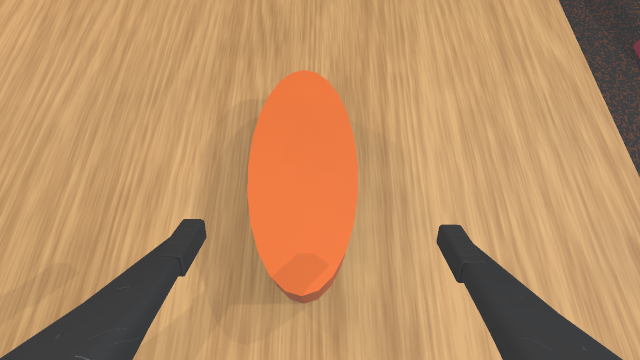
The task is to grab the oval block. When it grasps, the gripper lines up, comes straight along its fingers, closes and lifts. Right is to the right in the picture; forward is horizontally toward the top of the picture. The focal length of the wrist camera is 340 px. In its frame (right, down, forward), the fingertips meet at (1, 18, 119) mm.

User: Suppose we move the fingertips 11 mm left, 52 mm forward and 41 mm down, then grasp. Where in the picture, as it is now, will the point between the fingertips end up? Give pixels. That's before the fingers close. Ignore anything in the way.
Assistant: (300, 158)

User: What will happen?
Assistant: It's held firmly, and lifts cleanly.
